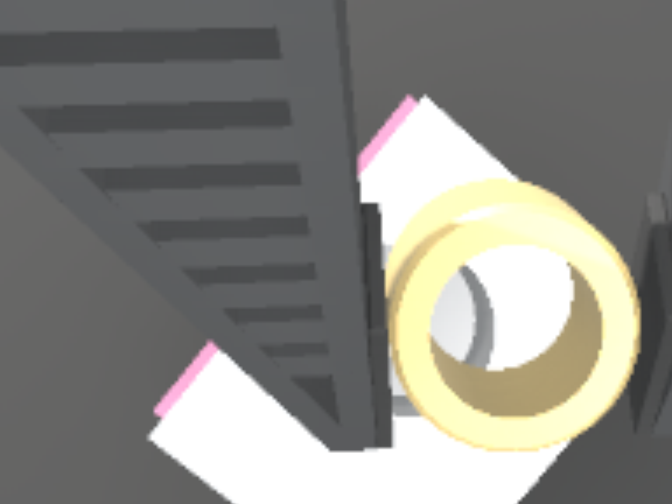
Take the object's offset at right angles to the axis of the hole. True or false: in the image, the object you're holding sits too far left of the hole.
False
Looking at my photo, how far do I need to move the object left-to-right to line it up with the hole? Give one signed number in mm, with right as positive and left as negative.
-6.7 mm
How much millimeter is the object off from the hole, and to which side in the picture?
6.7 mm to the right
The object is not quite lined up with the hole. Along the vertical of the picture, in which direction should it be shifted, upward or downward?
Downward
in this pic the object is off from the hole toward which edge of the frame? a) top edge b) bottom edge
a
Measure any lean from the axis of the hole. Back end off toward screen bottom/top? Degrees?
Toward screen bottom, 9°
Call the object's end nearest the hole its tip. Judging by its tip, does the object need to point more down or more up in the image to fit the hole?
down
